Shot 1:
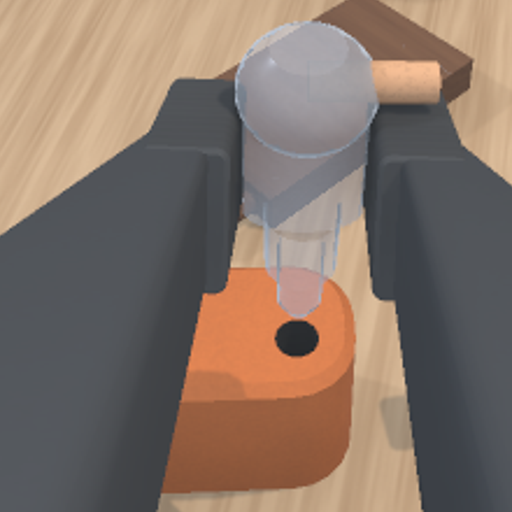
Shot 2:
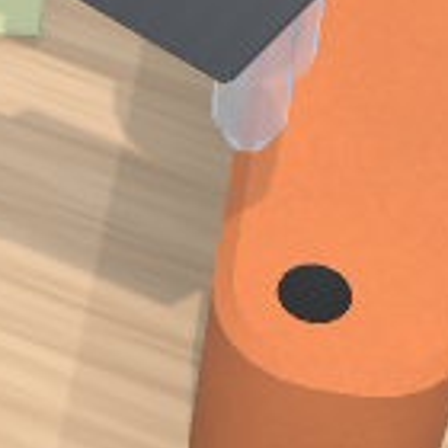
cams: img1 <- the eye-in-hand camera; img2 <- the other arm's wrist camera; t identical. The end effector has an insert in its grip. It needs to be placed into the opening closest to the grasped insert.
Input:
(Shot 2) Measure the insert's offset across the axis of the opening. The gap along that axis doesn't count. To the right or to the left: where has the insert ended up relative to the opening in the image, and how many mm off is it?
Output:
To the left, 8.0 mm

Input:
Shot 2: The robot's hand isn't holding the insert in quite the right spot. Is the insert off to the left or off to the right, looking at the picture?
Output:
It's off to the left.
